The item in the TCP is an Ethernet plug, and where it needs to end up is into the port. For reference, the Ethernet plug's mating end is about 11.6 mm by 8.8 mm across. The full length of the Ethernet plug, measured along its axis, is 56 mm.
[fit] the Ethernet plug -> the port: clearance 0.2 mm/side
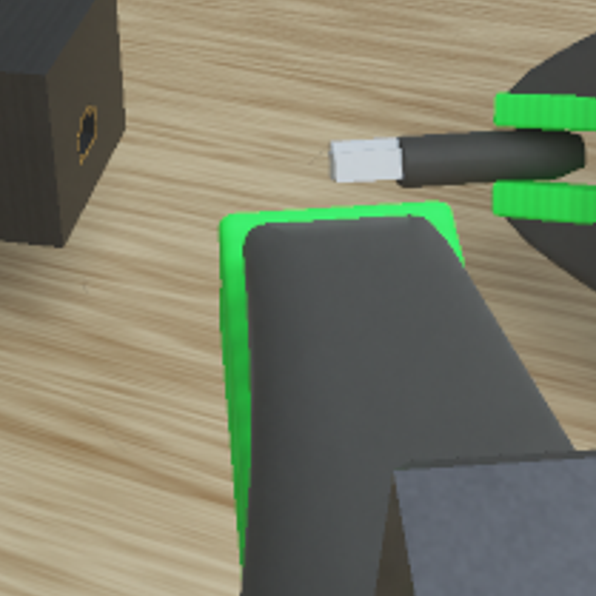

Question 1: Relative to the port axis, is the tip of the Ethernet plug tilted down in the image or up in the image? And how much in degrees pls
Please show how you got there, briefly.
Tip at (332, 166)
50 mm back along its center line: (551, 152)
If it were straight, that would be at (560, 187)
The difference has a component of 34.5 px up in the image
At about 4.52 px/mm, that's 34.5 / 4.52 = 7.6 mm
Its back end leans asin(7.6 / 50) = 9° that way, so its tip points down in the image
Answer: 9° down
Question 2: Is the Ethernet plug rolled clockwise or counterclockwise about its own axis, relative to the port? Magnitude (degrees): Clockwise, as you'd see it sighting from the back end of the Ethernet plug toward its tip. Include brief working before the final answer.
Across its tip, its midline runs from (330, 147) to (333, 186)
Matched to the port, that would run from (332, 150) to (332, 182)
So it's rolled about 30° clockwise
Answer: 30° clockwise
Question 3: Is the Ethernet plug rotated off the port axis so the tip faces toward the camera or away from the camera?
Toward
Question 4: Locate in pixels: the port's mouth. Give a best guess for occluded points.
(87, 134)
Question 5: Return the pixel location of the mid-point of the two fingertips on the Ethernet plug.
(510, 153)
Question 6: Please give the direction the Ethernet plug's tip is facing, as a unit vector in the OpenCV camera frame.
[-1.00, 0.06, -0.02]
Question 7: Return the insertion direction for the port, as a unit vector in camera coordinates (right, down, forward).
[-0.97, -0.06, 0.23]
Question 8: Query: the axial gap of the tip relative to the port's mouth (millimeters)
59.6
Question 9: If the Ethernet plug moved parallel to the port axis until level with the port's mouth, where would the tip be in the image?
(80, 143)
